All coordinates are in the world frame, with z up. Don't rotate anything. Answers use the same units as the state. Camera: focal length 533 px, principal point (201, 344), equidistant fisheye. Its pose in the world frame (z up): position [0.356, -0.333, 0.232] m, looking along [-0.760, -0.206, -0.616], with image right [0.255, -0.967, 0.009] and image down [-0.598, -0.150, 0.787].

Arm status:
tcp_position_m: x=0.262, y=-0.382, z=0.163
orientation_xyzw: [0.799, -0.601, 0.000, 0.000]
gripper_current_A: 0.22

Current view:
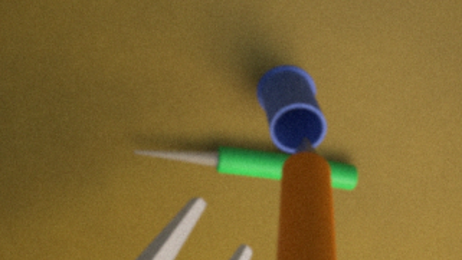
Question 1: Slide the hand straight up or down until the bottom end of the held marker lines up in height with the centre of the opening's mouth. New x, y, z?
x=0.262, y=-0.382, z=0.151
